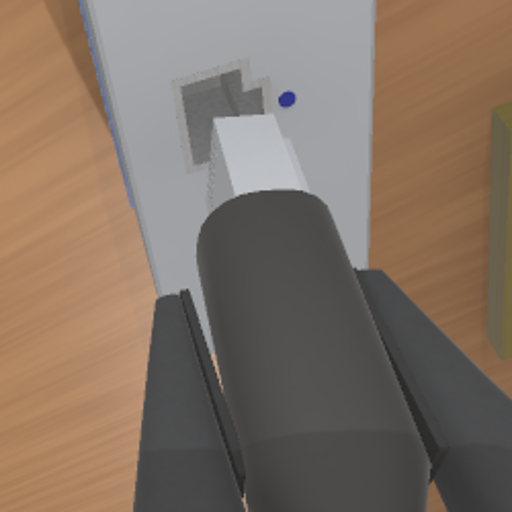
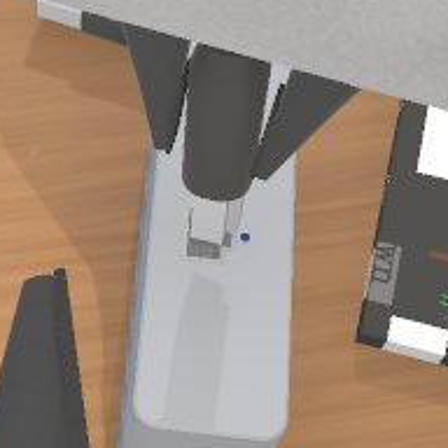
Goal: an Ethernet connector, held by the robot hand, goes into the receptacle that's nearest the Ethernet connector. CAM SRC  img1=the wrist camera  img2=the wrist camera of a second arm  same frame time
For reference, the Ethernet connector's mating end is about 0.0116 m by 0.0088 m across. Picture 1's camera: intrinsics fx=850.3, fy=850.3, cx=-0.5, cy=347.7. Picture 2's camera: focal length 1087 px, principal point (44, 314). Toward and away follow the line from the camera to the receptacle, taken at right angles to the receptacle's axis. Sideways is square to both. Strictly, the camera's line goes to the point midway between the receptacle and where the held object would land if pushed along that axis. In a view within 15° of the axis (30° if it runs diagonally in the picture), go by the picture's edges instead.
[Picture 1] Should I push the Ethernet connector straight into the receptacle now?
Not yet. Tilt the Ethernet connector's back end 4° right and 4° away from the camera, pivoting on its tip. Twist it 12° counterclockwise, as seen from its back end. Shift the Ethernet connector 1 mm left and 1 mm toward the camera. Then push it straight in.

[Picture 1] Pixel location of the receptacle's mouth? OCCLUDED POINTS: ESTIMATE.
(216, 119)

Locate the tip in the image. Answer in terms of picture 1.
(237, 158)

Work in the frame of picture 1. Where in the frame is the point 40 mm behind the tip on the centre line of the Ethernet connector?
(317, 428)

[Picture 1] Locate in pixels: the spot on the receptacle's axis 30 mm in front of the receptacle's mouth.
(287, 291)

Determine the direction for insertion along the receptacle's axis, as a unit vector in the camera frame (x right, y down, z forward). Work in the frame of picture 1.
[-0.07, -0.75, 0.66]

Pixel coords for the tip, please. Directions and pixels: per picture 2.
(212, 219)

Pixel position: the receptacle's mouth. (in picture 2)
(204, 233)

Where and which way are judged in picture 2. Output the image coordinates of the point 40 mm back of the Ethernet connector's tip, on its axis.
(227, 86)

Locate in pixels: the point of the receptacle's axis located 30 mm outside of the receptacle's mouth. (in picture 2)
(225, 151)

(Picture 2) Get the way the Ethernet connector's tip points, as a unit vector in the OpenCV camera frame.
[0.07, 0.51, 0.86]

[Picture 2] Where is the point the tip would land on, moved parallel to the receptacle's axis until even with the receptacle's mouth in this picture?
(208, 237)

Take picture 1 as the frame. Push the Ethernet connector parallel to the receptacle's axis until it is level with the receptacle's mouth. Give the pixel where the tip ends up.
(222, 123)

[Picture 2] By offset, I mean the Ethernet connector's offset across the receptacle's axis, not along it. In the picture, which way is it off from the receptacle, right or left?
right

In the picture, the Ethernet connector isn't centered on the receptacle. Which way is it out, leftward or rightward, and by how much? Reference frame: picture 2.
Rightward, 1 mm
